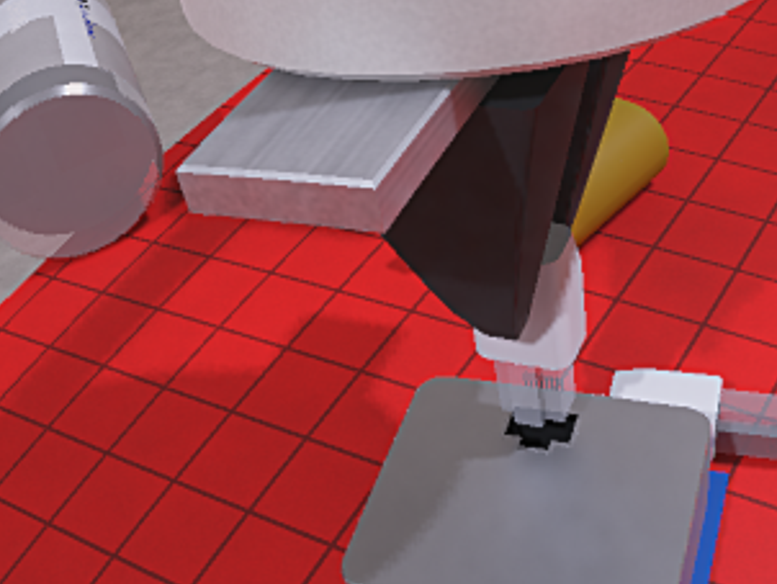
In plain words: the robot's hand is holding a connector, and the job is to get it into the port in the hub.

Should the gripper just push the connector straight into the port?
No. Roll the connector 4 deg anticlockwise, as seen from its top. Then guide it straight in.
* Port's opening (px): x=541, y=424
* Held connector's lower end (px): x=538, y=403
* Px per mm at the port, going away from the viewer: 4.1
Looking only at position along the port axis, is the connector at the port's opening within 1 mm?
No
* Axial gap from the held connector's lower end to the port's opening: 5.4 mm
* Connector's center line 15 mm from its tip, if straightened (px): x=531, y=342
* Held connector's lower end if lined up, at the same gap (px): x=538, y=404
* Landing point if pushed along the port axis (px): x=541, y=424
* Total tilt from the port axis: 0 deg
